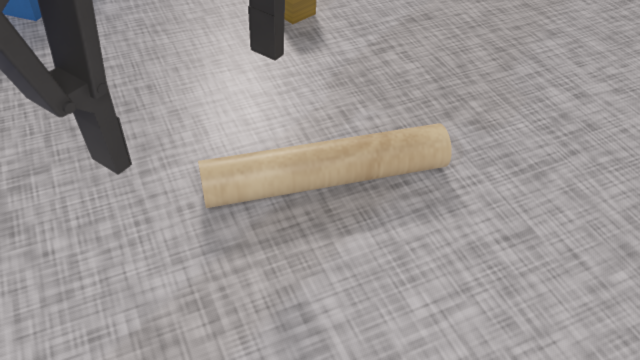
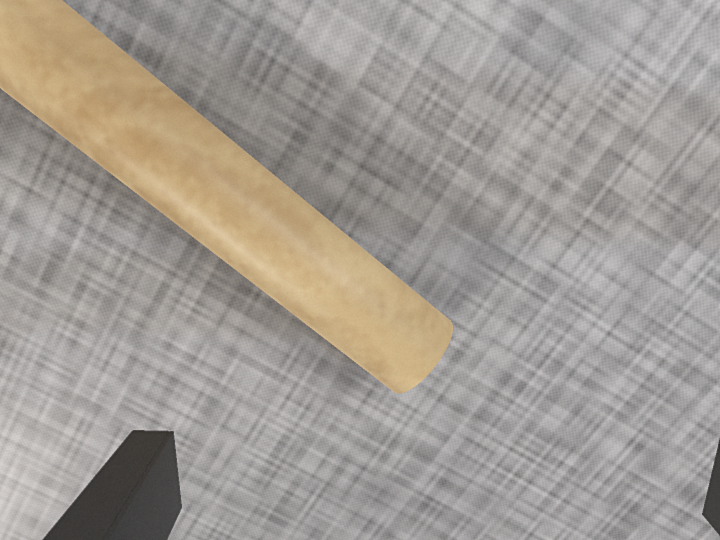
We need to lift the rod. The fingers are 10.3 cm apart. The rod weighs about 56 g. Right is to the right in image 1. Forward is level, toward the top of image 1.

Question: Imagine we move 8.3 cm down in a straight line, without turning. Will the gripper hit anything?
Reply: Yes.
